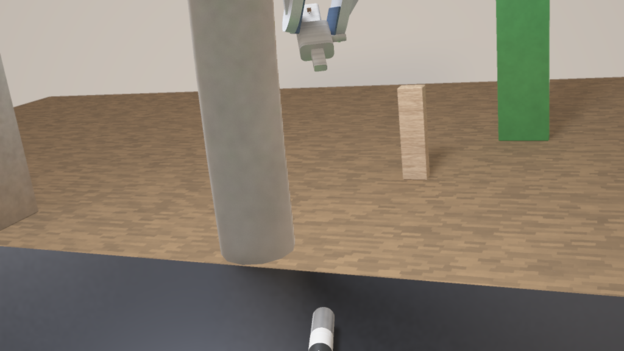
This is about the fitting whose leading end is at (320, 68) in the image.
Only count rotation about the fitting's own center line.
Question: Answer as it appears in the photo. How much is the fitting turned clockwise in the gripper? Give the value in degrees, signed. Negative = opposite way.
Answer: -18.7

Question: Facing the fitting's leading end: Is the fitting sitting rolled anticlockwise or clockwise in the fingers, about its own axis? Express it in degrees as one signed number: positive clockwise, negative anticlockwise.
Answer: -18.7

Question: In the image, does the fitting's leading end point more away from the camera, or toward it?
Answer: Toward
